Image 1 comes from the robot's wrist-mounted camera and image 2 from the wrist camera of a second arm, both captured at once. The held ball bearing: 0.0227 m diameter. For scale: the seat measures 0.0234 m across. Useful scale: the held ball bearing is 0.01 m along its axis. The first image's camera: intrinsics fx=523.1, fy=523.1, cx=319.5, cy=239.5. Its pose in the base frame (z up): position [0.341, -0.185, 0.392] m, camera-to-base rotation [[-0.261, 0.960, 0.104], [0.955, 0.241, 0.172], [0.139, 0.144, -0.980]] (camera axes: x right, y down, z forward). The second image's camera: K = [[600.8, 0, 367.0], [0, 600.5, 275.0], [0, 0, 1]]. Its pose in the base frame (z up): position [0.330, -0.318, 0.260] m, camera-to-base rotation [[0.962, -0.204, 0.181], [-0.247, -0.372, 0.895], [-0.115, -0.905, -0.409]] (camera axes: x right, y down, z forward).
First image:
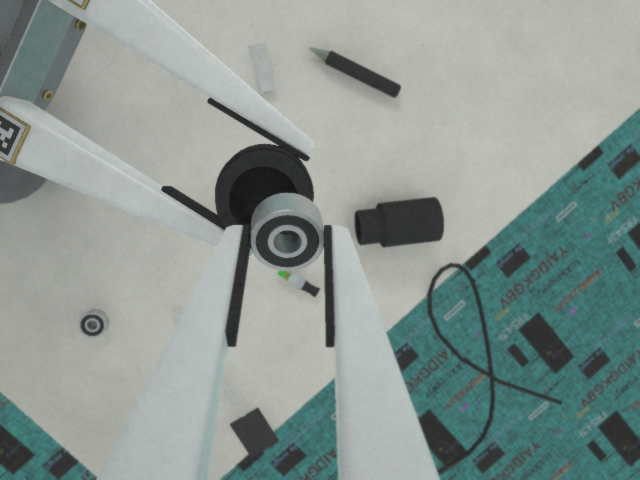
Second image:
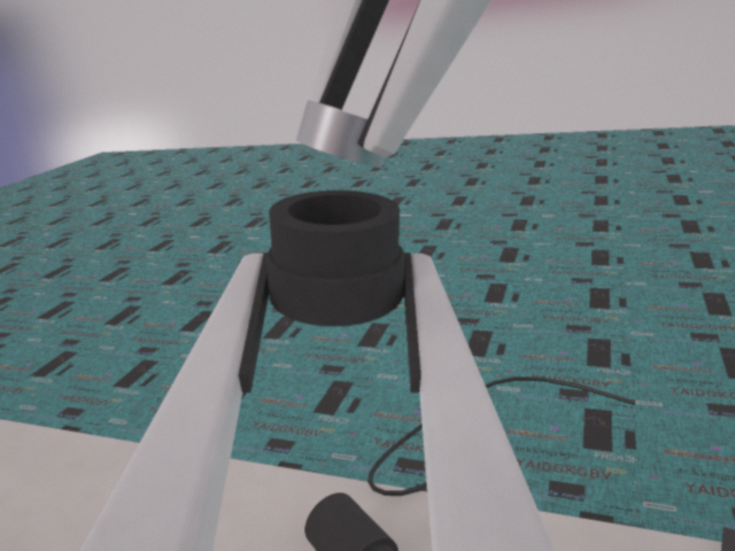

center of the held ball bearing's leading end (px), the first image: (286, 223)
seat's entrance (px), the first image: (263, 201)
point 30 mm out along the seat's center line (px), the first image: (260, 219)
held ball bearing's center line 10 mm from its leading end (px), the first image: (287, 241)
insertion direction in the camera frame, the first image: [-0.07, -0.24, 0.97]
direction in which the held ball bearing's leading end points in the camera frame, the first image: [-0.07, -0.57, 0.82]
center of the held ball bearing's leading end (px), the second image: (338, 153)
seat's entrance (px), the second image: (334, 208)
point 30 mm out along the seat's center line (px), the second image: (331, 83)
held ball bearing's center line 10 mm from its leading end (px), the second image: (350, 115)
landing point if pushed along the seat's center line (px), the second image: (339, 197)
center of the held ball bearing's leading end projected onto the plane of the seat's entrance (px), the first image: (286, 216)
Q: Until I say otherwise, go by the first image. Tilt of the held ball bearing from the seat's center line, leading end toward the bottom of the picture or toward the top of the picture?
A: up
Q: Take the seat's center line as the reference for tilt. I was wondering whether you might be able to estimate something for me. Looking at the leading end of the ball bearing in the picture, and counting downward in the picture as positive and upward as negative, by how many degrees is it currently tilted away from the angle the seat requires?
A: -21°
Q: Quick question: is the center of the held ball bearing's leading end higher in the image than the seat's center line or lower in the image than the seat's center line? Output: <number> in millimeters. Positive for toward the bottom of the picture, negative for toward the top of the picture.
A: 5.4
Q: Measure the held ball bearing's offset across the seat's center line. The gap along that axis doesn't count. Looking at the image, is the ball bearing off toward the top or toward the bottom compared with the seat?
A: It's off toward the bottom of the image.
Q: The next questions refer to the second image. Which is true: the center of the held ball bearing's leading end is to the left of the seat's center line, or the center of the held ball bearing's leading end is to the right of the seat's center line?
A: right
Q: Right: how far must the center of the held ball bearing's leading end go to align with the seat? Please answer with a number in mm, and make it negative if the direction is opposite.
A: -1.3
